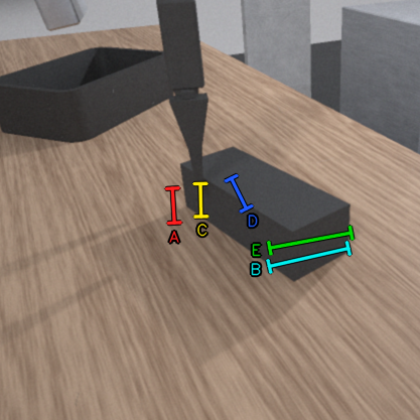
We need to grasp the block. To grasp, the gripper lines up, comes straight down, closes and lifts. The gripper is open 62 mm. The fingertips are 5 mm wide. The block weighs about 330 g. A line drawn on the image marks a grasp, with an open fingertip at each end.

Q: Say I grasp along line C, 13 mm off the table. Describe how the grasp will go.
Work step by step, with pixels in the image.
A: Open fingertips: (200, 183) and (201, 216)
Way in: clear.
The fingers overlap it by 30 mm from their tips.
They meet a corner or a slope.
That's too steep for friction to hold.
Answer: It slips out as the fingers close.
